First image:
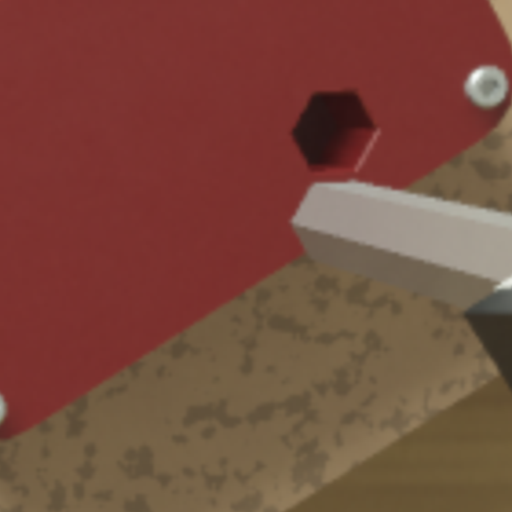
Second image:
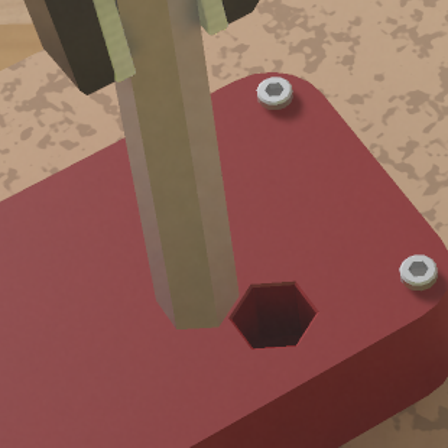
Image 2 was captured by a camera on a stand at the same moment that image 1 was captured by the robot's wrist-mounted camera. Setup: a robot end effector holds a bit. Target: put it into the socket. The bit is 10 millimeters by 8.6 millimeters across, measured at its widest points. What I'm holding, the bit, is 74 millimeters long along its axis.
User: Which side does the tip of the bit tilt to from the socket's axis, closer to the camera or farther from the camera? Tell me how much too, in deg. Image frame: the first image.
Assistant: closer, 1.4°
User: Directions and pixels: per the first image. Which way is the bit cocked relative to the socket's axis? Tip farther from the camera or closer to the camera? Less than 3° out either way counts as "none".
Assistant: none
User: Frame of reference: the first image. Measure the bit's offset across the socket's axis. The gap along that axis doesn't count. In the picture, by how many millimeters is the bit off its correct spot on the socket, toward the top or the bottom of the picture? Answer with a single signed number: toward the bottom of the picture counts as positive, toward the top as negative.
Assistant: +10.2 mm
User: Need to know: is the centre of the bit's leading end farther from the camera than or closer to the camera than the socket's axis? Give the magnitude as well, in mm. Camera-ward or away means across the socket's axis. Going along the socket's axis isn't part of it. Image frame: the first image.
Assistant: closer, 5.8 mm
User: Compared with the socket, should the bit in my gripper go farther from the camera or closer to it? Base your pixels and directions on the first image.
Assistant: It should go farther from the camera.
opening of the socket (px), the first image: [335, 132]
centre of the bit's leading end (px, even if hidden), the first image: [330, 220]
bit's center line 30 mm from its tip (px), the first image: [461, 254]
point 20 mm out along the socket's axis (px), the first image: [409, 140]
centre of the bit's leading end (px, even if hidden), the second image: [198, 300]
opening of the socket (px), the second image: [273, 315]
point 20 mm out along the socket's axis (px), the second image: [259, 222]
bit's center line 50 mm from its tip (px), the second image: [154, 41]
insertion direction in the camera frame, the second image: [0.02, 0.62, 0.78]
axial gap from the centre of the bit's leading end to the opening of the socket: 17.1 mm
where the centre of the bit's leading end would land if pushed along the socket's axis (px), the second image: [213, 377]
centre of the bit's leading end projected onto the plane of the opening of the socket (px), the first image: [273, 207]
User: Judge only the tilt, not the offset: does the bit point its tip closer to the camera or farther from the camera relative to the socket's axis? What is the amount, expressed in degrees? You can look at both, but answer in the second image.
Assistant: farther, 1.5°
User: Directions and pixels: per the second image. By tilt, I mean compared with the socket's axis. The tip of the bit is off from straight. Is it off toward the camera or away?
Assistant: away
